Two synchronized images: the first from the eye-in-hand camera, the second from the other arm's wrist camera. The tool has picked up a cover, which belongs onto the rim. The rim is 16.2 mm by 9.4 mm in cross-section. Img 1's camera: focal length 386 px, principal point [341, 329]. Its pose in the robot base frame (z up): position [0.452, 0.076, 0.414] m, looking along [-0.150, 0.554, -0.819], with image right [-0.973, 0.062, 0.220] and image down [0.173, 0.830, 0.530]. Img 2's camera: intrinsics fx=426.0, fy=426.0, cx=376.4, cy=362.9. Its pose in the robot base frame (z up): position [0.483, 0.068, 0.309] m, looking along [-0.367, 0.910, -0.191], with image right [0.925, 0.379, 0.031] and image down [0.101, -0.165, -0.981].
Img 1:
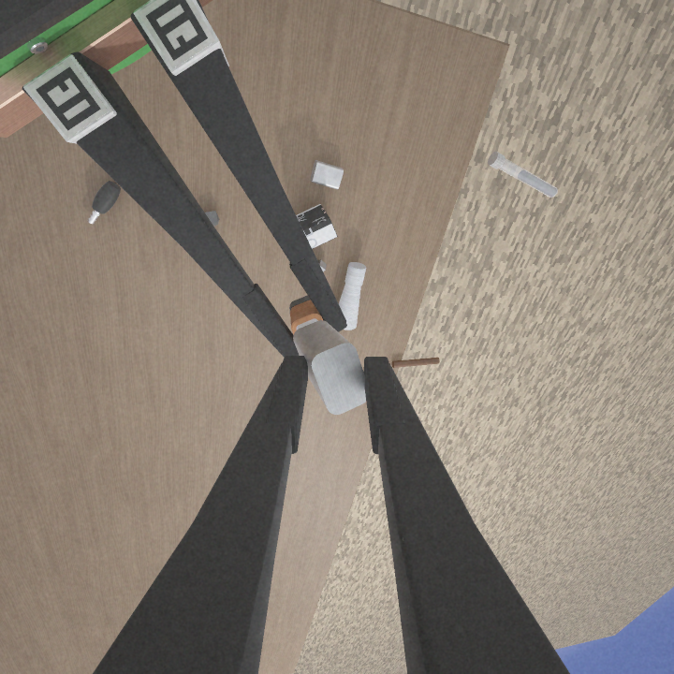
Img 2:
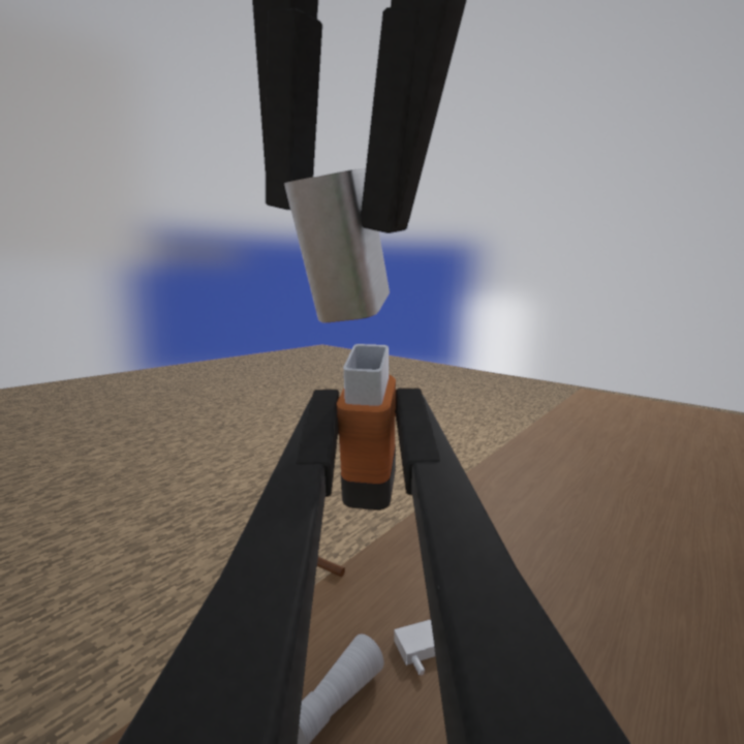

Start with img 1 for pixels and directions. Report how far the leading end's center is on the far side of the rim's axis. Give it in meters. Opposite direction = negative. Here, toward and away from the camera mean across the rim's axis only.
-0.004
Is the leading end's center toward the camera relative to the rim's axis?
yes
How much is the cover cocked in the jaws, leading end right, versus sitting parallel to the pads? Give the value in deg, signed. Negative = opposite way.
-17
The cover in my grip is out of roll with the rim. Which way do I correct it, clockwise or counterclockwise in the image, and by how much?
Counterclockwise, by 3°.
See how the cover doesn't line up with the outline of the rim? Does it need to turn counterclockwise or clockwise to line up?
counterclockwise
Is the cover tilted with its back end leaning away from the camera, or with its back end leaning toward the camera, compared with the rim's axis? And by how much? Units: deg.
toward, 2°
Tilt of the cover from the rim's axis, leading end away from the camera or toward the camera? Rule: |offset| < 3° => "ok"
ok
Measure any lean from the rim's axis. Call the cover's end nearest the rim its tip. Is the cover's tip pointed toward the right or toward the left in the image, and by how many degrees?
Toward the left, 10°
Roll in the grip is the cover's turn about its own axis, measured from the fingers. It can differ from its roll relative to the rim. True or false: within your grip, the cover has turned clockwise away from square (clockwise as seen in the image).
False
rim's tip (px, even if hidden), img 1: [315, 347]
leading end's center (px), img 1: [318, 350]
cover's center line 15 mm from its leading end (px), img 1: [329, 364]
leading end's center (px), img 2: [355, 306]
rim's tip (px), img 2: [366, 356]
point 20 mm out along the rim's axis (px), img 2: [365, 279]
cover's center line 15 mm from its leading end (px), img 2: [342, 240]
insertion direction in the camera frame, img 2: [0.01, 0.90, 0.43]
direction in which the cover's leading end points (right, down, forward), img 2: [0.18, 0.90, 0.40]
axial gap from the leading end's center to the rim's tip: 0.015 m
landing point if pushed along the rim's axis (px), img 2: [357, 363]
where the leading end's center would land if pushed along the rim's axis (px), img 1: [314, 336]
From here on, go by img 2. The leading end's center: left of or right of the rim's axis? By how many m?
left, 0.002 m
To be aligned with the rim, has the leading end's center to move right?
yes
